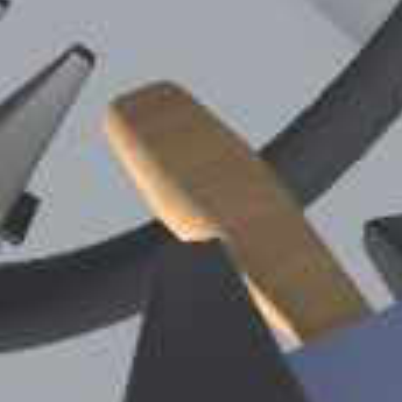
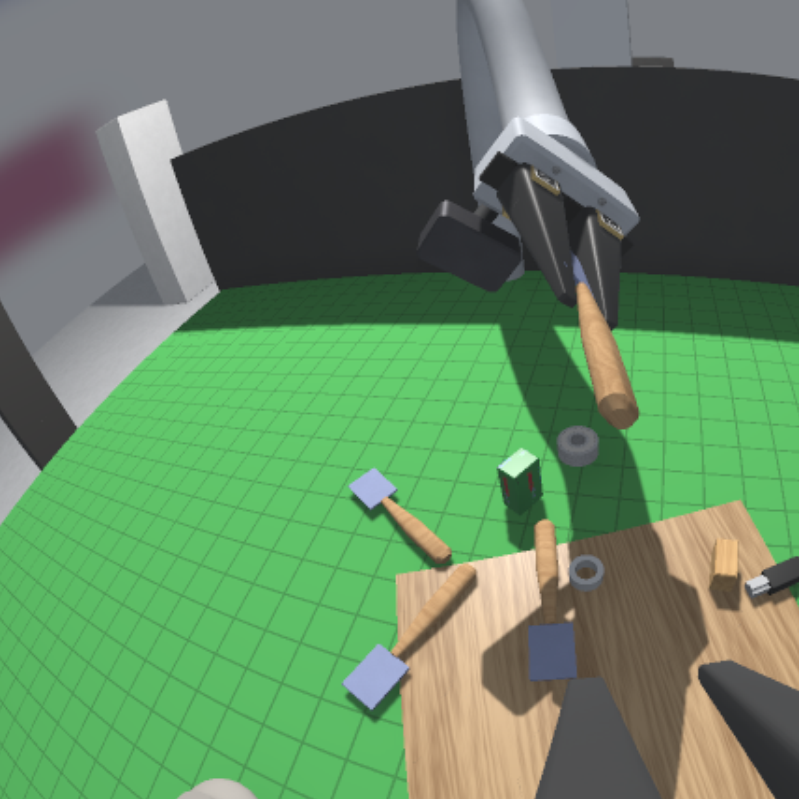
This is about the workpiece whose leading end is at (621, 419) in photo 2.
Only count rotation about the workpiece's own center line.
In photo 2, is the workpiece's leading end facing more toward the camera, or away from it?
toward
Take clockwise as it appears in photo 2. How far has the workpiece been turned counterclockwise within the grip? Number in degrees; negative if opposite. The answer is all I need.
-16
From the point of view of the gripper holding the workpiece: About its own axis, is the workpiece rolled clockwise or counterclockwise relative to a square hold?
counterclockwise
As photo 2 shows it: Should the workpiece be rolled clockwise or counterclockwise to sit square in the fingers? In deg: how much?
counterclockwise, 16 degrees
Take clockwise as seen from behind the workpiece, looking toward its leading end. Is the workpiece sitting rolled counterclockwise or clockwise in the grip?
counterclockwise
